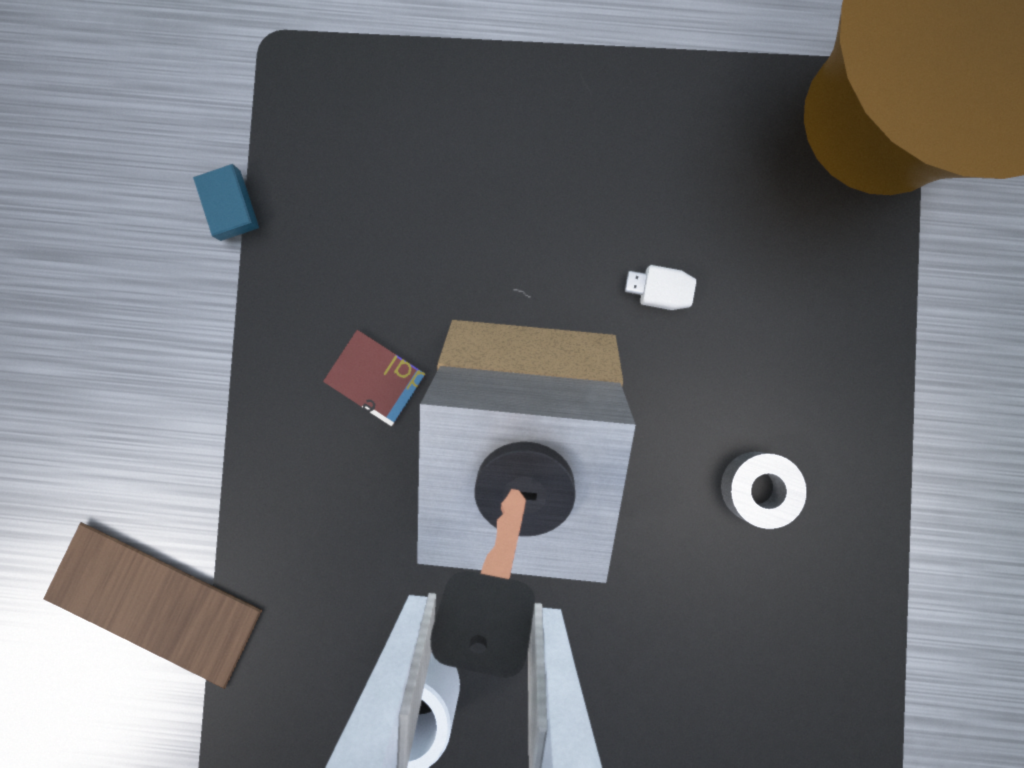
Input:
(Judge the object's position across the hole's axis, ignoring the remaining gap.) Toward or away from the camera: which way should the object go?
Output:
Away from the camera
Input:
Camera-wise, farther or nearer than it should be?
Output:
Nearer
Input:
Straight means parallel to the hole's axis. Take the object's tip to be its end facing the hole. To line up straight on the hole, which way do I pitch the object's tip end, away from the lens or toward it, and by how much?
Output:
Away from the lens, 14°
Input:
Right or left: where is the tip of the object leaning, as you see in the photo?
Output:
right
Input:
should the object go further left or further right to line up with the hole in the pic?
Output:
further right
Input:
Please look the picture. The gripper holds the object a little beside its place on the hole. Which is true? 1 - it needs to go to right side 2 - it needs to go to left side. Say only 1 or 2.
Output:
1
